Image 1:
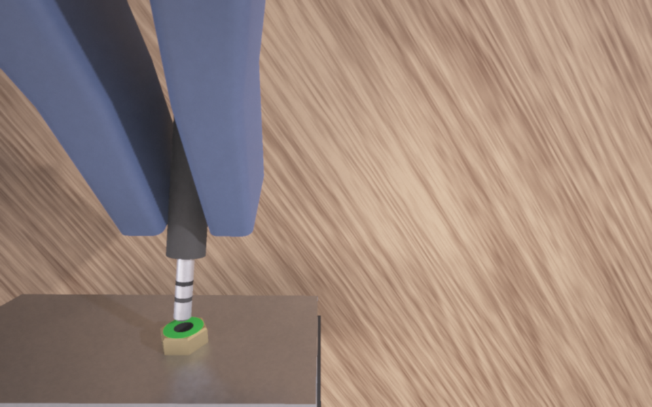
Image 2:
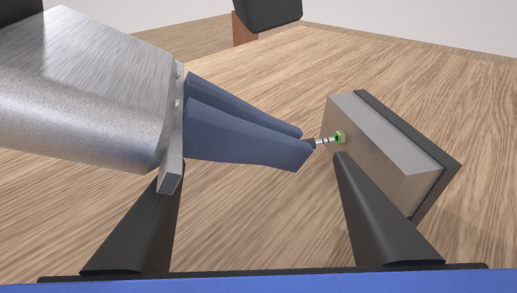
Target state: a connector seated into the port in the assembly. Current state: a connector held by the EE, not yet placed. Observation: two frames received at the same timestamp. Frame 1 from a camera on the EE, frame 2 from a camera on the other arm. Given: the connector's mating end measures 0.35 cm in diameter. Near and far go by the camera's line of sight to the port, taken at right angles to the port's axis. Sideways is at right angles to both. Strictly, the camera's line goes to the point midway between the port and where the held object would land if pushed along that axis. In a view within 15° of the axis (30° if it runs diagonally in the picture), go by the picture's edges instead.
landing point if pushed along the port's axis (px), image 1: (182, 327)
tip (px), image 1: (182, 319)
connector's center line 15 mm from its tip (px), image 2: (312, 143)
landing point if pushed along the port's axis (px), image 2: (337, 138)
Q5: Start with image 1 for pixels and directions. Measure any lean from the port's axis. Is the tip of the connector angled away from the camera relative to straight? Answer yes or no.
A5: no
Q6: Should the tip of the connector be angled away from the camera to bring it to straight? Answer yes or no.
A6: yes
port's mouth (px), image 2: (336, 138)
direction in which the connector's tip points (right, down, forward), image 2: [0.98, -0.21, 0.02]
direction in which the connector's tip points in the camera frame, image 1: [-0.09, 0.99, 0.08]
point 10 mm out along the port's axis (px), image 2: (323, 140)
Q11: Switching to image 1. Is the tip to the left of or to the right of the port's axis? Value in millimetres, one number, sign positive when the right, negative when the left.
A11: 0
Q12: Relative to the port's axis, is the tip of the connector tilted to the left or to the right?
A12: left
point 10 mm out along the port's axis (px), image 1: (179, 284)
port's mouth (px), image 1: (183, 327)
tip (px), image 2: (334, 138)
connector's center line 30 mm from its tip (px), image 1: (190, 179)
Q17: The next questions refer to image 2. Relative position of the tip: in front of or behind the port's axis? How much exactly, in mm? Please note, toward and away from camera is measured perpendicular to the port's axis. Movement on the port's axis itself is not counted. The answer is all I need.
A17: 0 mm
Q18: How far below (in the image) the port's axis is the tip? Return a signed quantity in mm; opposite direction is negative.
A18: 0
